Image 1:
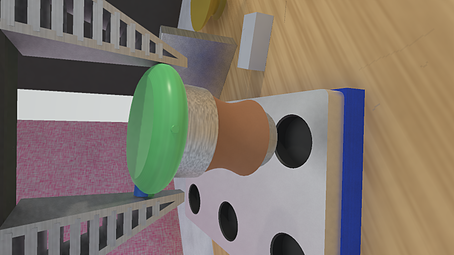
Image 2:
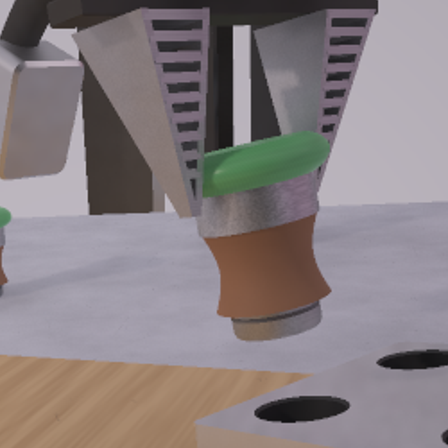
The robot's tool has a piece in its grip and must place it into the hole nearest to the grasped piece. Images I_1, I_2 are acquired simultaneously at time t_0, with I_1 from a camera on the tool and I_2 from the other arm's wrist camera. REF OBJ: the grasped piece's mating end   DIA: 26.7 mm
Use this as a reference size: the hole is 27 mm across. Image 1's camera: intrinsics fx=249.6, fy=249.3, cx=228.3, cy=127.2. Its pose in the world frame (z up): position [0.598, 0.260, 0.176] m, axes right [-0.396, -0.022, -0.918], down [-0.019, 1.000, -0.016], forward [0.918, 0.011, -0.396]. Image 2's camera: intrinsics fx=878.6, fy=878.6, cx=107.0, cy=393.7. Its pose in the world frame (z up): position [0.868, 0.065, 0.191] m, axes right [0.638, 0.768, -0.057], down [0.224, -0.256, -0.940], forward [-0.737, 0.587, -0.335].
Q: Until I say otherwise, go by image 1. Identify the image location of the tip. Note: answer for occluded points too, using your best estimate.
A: (258, 138)
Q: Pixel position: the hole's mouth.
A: (290, 141)
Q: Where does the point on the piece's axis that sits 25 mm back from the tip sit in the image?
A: (212, 134)
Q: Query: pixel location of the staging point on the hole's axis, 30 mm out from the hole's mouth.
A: (244, 142)
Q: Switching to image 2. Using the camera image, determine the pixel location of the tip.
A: (278, 328)
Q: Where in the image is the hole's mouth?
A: (301, 408)
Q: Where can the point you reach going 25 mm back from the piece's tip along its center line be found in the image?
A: (263, 247)
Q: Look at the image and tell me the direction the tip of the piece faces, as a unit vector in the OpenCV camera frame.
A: [0.23, 0.94, 0.26]
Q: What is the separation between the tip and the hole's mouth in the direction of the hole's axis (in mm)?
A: 25
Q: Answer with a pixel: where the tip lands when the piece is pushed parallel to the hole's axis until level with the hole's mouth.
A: (286, 408)
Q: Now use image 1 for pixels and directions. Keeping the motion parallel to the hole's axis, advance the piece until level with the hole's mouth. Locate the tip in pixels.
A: (296, 138)
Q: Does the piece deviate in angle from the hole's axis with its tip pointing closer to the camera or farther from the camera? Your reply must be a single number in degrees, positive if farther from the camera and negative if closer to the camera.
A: 2.0
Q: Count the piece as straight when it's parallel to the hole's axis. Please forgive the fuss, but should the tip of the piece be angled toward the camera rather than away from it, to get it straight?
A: Yes
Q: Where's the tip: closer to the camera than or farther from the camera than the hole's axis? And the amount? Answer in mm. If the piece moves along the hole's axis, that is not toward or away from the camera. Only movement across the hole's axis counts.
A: 5 mm closer
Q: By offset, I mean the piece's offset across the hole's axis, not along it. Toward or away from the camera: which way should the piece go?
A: Away from the camera
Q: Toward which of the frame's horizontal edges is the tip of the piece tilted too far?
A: Toward the bottom edge
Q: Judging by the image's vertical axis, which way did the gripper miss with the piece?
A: Up
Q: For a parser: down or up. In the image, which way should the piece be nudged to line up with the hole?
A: down
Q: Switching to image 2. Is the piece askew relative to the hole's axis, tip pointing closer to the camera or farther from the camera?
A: Farther
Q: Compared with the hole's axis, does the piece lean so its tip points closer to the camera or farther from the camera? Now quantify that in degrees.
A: 2.9° farther
